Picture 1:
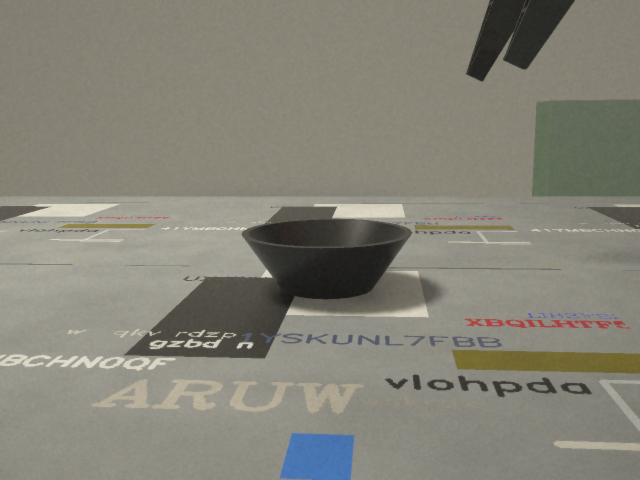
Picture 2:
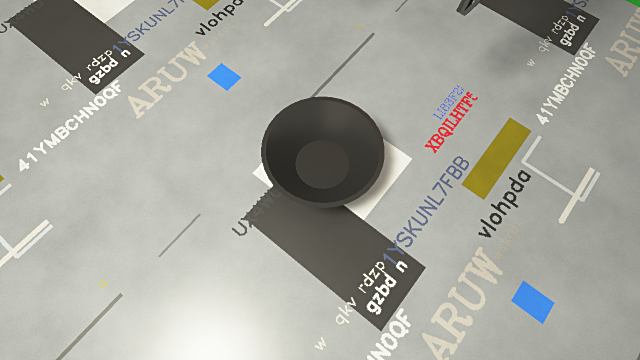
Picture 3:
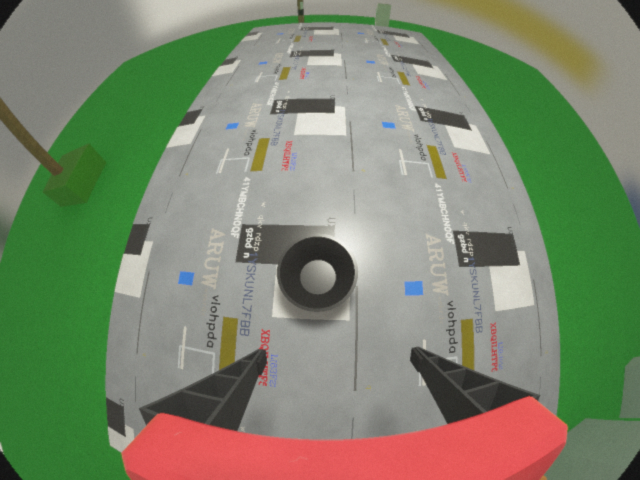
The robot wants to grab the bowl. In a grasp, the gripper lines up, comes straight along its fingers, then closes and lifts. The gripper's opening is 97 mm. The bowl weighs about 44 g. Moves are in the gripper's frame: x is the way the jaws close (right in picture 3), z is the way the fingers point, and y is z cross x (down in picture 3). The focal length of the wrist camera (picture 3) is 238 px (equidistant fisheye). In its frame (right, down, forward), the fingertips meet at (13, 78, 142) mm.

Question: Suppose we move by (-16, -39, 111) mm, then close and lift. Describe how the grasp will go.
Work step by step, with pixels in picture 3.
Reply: Open fingertips: (274, 272) and (364, 273)
Their height above the table: 25 mm
Way in: clear.
The fingers overlap it by 7 mm from their tips.
Width at the pads: 86 mm
Once gripped, the pads press on it head-on.
Weight: about 44 g
Center of mass: (317, 274)
The pads can hold that.
Answer: It's held firmly, and lifts cleanly.

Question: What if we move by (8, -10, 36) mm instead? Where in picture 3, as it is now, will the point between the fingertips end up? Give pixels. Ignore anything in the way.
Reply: (347, 324)

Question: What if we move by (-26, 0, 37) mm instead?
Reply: (305, 335)

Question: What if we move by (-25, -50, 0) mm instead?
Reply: (300, 284)
